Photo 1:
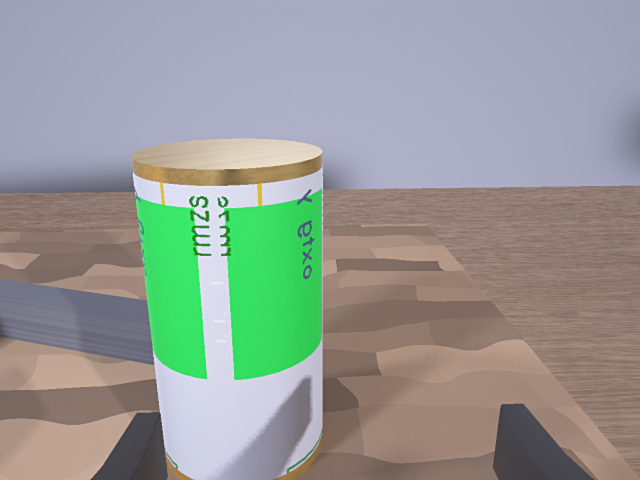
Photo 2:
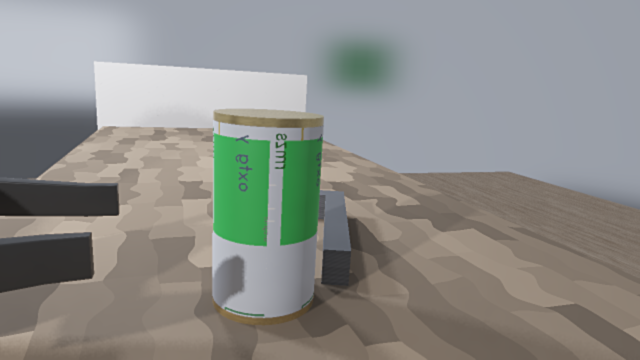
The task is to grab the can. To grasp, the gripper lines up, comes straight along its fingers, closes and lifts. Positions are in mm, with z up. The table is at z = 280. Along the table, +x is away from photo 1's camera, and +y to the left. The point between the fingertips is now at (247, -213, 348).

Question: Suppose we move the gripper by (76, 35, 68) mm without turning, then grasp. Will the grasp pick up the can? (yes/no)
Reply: no

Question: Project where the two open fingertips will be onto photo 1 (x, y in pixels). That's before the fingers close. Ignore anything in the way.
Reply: (101, 113) and (340, 112)

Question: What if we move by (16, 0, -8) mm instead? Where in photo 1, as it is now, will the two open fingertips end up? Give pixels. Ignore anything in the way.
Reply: (184, 431) and (474, 424)

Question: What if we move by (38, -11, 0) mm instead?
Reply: (235, 359) and (492, 354)

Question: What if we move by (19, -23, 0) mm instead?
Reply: (269, 396) and (558, 390)

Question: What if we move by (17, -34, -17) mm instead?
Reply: (312, 457) and (593, 449)

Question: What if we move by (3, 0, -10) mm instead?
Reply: (172, 469) and (488, 460)

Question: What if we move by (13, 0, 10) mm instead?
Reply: (175, 375) and (484, 369)
